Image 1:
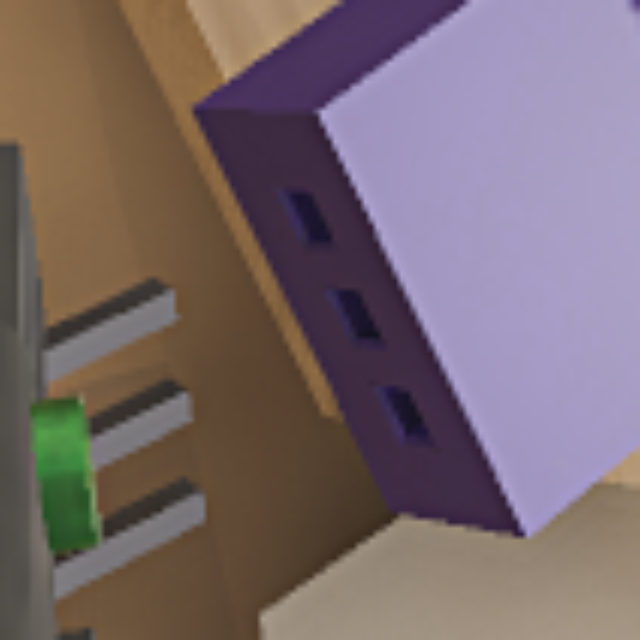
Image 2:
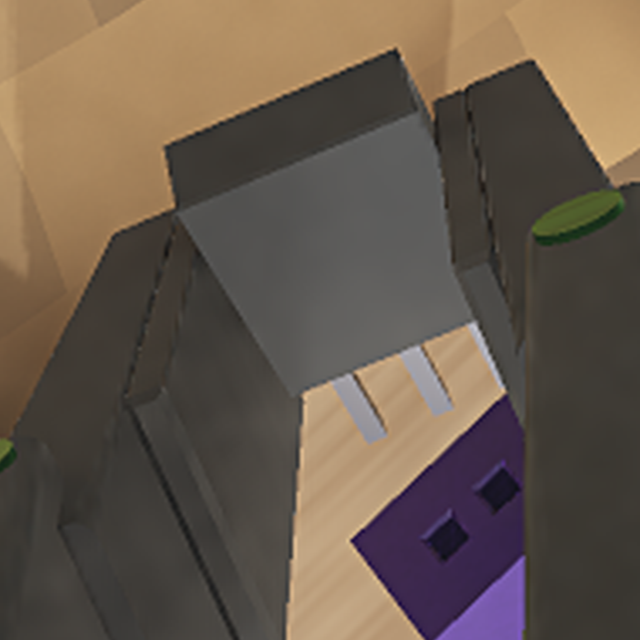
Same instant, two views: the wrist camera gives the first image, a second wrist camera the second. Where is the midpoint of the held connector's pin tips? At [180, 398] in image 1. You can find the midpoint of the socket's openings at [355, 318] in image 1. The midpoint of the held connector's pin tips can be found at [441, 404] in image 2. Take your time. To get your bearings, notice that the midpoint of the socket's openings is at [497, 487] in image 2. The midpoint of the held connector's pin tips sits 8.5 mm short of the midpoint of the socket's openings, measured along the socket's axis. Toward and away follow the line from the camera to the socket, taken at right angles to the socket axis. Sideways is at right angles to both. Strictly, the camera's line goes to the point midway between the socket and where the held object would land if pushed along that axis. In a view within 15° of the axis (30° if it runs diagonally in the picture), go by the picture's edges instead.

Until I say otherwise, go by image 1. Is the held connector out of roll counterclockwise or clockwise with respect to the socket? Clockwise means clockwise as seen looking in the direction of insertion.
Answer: clockwise
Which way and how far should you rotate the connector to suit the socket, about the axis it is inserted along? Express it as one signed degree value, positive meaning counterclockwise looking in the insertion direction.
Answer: +19°
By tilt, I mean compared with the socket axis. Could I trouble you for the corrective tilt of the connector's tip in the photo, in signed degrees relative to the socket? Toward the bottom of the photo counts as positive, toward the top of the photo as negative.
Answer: -9°
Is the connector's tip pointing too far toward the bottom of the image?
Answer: Yes
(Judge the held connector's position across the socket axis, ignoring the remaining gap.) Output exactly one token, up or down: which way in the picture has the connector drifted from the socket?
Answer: up
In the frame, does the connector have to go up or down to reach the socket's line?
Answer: It has to go down in the frame.
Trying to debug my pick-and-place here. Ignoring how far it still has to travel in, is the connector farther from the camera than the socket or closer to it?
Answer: Farther
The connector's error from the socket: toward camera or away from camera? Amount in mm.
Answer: Away from camera, 1.6 mm.
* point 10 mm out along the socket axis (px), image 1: [190, 445]
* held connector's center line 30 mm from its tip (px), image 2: [290, 132]
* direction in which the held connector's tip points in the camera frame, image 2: [0.34, 0.71, 0.62]
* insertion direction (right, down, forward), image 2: [0.47, 0.60, 0.65]
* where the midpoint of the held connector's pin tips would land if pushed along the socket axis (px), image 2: [493, 457]
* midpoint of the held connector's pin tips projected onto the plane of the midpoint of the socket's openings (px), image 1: [319, 293]
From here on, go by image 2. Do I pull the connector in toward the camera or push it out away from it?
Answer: Pull it in toward the camera, 2.1 mm.
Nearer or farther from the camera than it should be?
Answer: farther
